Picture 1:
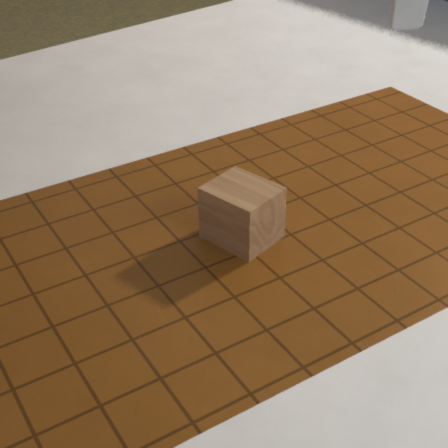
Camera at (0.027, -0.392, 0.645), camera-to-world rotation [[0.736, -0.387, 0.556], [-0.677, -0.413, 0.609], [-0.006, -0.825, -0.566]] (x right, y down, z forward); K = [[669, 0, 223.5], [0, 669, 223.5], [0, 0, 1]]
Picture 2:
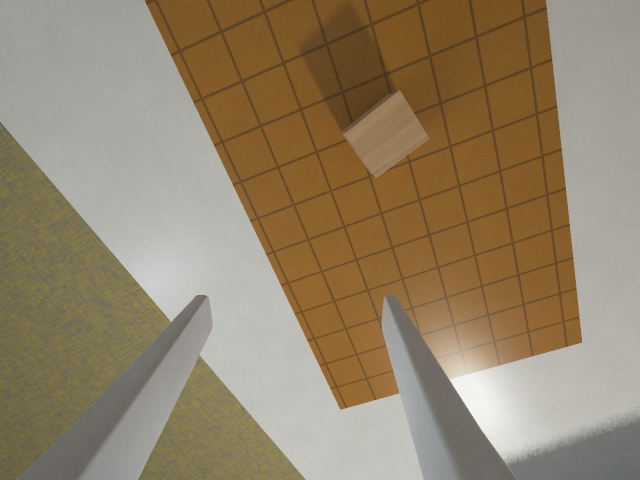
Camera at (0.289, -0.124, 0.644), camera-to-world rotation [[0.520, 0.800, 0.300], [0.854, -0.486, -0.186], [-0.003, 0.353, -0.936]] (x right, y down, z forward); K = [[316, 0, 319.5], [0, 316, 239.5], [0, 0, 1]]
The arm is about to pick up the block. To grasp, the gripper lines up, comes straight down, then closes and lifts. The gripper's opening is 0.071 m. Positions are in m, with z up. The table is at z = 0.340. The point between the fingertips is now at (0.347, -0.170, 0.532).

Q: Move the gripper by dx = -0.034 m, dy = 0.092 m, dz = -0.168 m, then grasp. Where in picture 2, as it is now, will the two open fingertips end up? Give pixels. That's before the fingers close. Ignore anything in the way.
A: (339, 117) and (425, 117)

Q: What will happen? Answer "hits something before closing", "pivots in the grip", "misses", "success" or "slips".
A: slips
